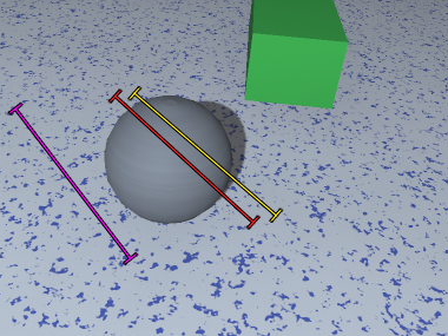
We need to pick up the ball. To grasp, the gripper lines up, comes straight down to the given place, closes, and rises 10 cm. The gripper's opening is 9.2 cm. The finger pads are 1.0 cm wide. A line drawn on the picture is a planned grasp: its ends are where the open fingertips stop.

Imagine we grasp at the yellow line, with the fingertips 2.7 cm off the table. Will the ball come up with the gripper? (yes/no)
yes
